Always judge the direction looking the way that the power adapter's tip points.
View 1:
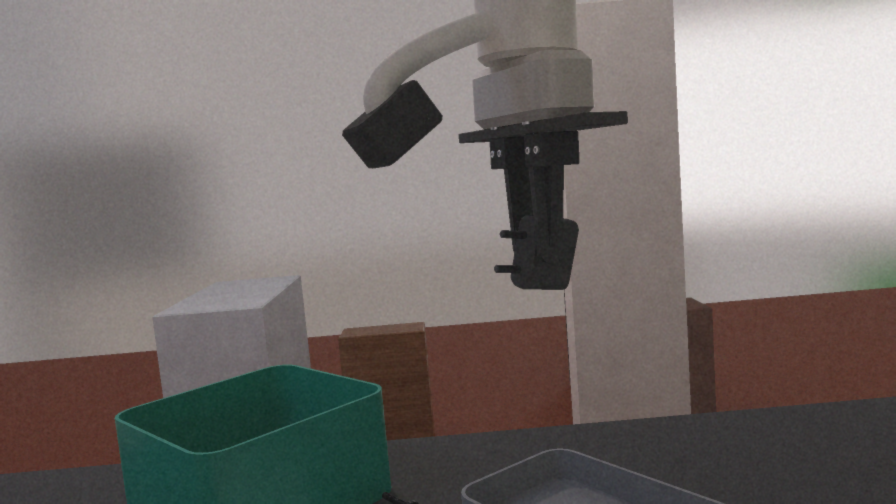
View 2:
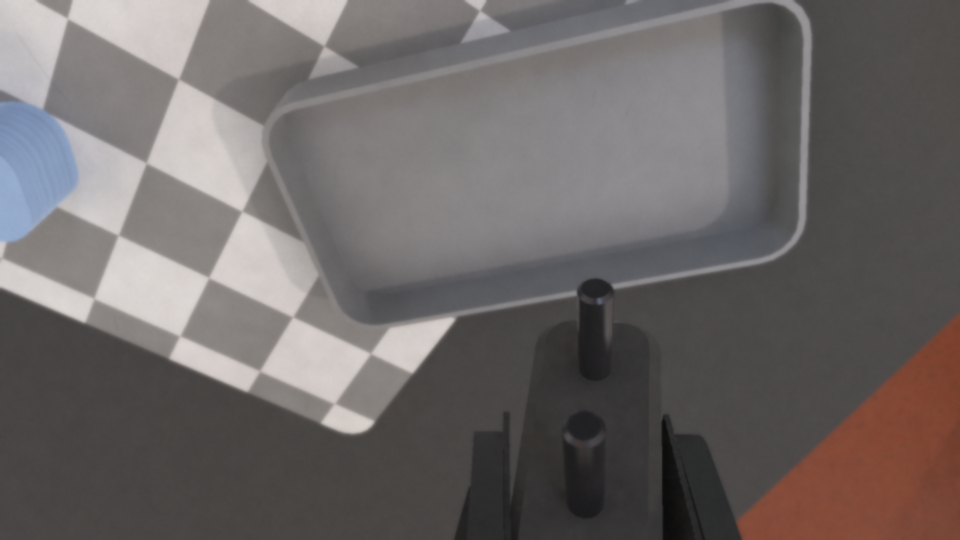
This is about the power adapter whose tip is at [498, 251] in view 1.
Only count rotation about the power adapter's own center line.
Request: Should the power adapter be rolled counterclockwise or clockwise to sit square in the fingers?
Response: Clockwise
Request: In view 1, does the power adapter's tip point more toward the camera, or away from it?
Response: Toward
